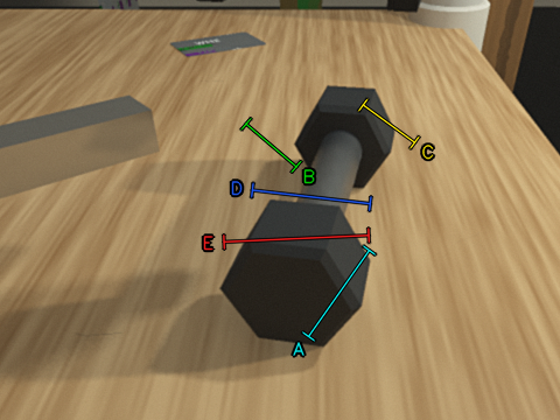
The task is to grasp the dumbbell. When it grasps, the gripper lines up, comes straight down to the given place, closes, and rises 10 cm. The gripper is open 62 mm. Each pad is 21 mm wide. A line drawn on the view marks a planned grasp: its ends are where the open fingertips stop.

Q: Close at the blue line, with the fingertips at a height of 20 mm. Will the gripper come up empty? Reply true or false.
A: false
